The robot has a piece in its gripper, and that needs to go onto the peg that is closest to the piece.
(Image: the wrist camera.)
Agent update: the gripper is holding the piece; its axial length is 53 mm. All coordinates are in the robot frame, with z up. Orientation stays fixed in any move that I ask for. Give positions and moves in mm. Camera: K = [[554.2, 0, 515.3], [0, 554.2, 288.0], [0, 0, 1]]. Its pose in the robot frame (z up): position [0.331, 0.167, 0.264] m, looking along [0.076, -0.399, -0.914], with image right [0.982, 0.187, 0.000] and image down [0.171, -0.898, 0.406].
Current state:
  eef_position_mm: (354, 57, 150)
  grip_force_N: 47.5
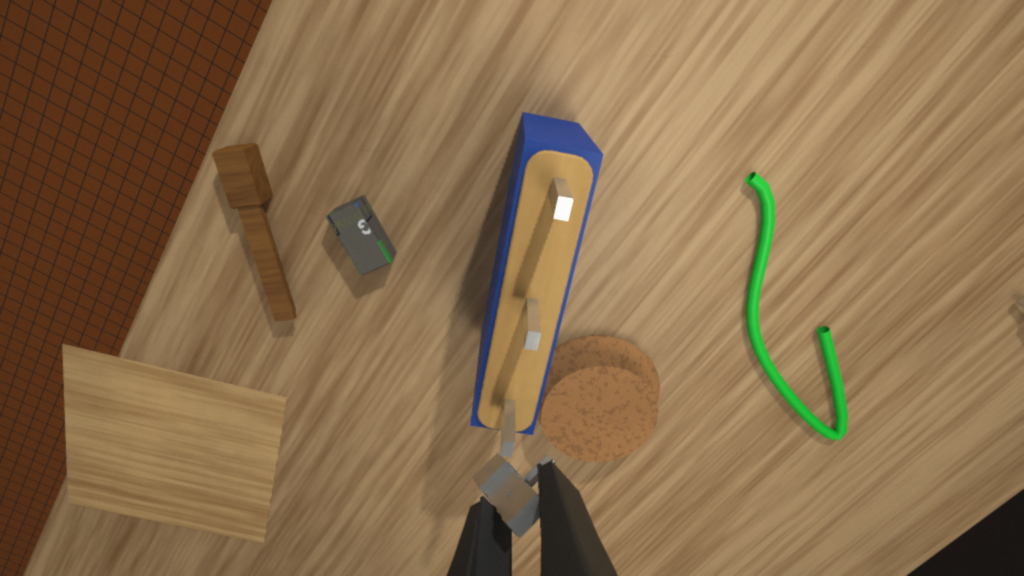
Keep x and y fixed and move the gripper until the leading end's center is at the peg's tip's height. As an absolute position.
(354, 57, 136)
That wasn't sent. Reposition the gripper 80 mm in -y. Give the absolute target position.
(354, -23, 150)
